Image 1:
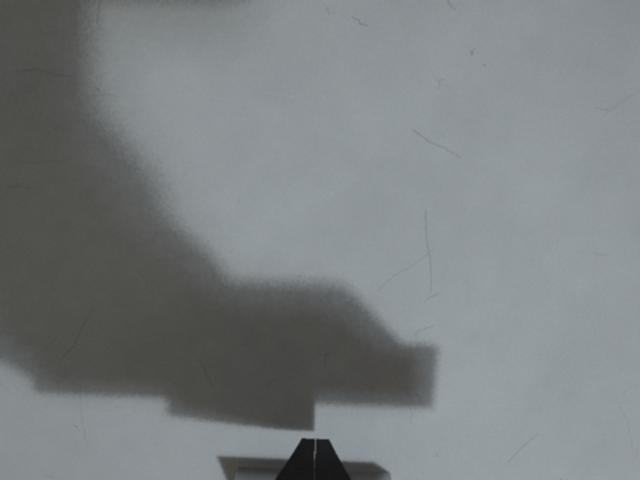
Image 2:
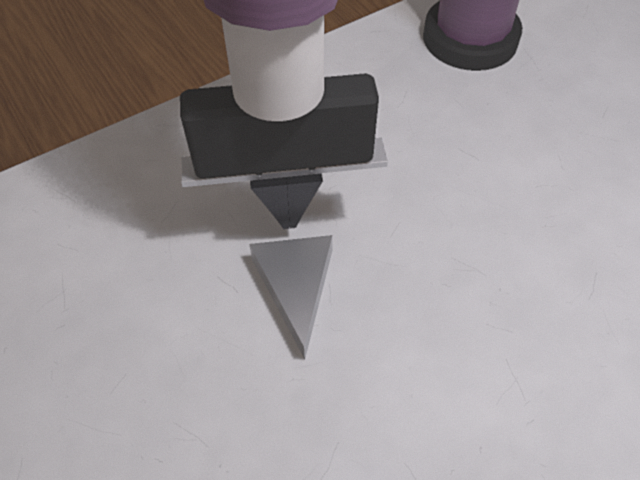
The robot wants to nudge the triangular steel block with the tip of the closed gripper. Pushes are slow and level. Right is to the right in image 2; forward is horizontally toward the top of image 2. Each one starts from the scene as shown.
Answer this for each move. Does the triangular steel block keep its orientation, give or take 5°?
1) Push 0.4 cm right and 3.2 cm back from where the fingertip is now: Yes.
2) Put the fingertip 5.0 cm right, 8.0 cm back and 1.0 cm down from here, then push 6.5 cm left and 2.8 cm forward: No.
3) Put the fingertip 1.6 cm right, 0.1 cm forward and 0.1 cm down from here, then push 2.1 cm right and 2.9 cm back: No.
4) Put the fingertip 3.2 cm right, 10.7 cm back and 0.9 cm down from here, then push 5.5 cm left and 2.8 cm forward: No.
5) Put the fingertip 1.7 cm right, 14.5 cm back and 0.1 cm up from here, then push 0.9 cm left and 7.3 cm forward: Yes.
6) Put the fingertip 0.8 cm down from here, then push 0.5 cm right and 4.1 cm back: Yes.
